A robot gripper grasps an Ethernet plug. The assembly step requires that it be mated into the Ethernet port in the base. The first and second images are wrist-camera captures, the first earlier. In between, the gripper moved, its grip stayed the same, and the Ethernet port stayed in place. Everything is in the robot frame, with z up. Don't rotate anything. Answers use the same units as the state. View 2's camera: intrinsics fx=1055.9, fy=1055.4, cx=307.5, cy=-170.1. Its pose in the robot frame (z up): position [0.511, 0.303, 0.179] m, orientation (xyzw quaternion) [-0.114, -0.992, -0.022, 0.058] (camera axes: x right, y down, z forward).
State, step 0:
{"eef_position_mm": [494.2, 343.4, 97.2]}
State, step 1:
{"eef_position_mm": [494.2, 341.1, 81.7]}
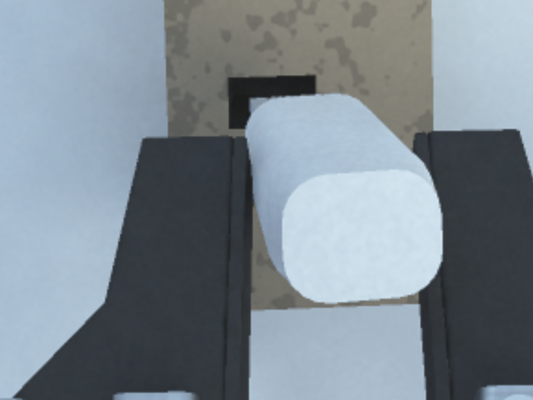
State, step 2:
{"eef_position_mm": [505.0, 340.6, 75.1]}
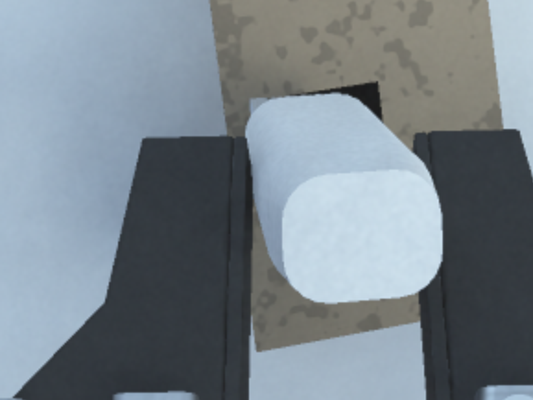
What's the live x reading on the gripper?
505.0
